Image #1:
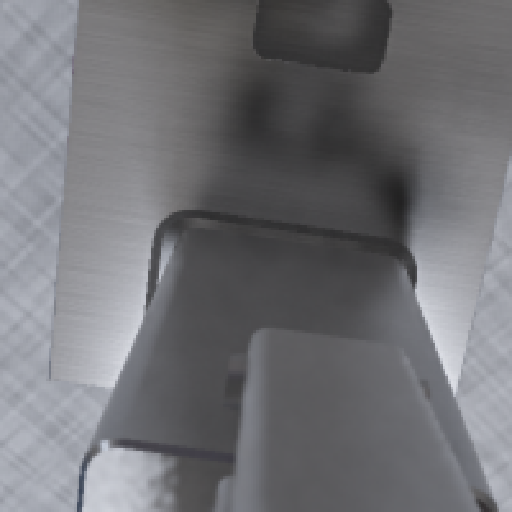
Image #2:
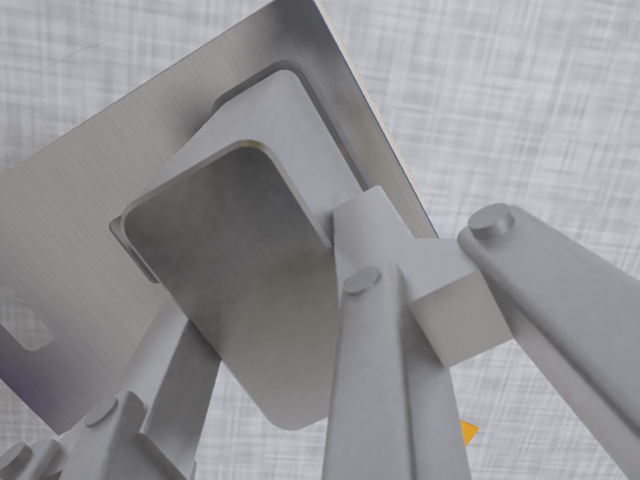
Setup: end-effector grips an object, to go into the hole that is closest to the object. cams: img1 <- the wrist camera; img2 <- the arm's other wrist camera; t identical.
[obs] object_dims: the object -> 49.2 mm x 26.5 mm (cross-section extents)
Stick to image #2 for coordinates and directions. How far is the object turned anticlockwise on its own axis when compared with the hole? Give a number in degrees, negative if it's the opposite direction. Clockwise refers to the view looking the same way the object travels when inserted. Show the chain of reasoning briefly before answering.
Across its tip, its midline runs from (260, 178) to (330, 138)
Matched to the hole, that would run from (260, 178) to (330, 138)
So it's rolled about 0°
=> 0
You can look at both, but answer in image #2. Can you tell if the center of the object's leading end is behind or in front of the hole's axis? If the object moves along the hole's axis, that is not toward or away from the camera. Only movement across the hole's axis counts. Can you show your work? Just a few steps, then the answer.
Image #2: tip at (294, 158), hole at (297, 161)
Image #1: tip at (285, 298), hole at (279, 298)
Let g be the gap along the axis, d the offset away from image #2's camera, and s the offset to the right in image #2
s ≈ -1.0 mm
In image #2 it looks -0.8 mm out along the axis: 0.27 g + 0.96 d + 0.01 s = -0.8
In image #1 it looks 0.0 mm out along the axis: 0.36 g - 0.66 d + 0.66 s = 0.0
Solving: g = 0.2 mm, d = -0.9 mm
=> in front
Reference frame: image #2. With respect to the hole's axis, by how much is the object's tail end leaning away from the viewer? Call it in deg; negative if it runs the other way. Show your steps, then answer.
Tip at (294, 158)
50 mm back along its center line: (285, 218)
If it were straight, that would be at (285, 218)
The difference has a component of 0.2 px away from the viewer
At about 4.2 px/mm, that's 0.2 / 4.2 = 0.0 mm
Its tail end leans asin(0.0 / 50) = 0° that way
=> 0
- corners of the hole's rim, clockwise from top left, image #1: (165, 214), (413, 250), (387, 378), (150, 344)
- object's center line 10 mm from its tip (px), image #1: (285, 316)
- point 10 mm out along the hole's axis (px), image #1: (278, 316)
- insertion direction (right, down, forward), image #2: [0.00, -0.40, 0.92]
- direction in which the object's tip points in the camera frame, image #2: [0.00, -0.40, 0.91]
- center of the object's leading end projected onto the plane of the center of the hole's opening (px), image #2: (294, 158)
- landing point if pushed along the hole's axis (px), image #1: (285, 298)
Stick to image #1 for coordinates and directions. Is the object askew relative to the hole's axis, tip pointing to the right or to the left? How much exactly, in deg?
0°
